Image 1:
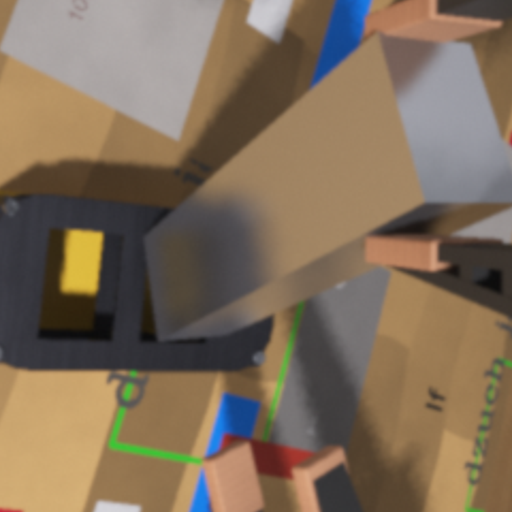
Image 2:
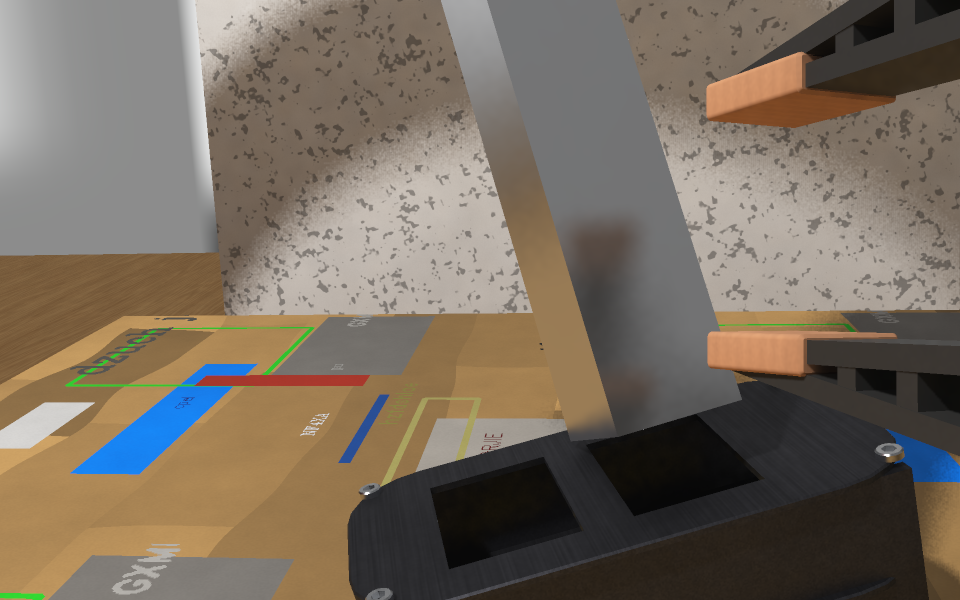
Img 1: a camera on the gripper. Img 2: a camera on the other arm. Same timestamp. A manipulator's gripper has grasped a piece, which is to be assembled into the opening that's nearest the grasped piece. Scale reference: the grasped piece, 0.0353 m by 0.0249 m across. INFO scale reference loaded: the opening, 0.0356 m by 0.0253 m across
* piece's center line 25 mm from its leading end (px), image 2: [613, 302]

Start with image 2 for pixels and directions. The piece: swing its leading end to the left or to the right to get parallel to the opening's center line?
left
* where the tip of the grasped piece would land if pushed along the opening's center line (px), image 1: [175, 283]

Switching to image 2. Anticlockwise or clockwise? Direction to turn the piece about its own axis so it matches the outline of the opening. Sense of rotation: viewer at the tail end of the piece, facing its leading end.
clockwise
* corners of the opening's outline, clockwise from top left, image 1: [150, 237], [215, 243], [205, 343], [139, 342]
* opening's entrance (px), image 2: [668, 460]

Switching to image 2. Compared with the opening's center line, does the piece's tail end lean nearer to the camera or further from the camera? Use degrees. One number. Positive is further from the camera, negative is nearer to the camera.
21

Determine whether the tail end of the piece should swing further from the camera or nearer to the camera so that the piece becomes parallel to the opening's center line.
nearer

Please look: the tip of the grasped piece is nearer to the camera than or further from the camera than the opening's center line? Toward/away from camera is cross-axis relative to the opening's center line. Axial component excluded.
further

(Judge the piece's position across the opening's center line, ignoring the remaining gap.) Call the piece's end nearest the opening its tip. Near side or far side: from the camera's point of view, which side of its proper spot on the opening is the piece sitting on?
Far side
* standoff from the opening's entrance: 8 mm
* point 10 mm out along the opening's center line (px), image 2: [659, 414]
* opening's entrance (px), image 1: [178, 291]
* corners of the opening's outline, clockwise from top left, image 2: [585, 444], [696, 414], [764, 478], [634, 516]
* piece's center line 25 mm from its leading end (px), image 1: [217, 265]
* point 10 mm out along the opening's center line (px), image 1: [190, 295]

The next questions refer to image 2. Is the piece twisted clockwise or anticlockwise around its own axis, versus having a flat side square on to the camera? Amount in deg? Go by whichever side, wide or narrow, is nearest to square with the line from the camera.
anticlockwise, 18 degrees

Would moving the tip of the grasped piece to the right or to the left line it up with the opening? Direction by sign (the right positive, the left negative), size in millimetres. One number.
2
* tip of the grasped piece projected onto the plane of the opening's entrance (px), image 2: [657, 457]
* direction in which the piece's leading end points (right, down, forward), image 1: [-0.42, 0.37, 0.83]
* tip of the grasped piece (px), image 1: [184, 286]
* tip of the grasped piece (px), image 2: [650, 422]

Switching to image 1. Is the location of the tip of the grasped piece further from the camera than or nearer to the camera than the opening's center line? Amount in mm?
nearer, 2 mm

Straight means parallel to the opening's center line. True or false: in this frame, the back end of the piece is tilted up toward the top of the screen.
True
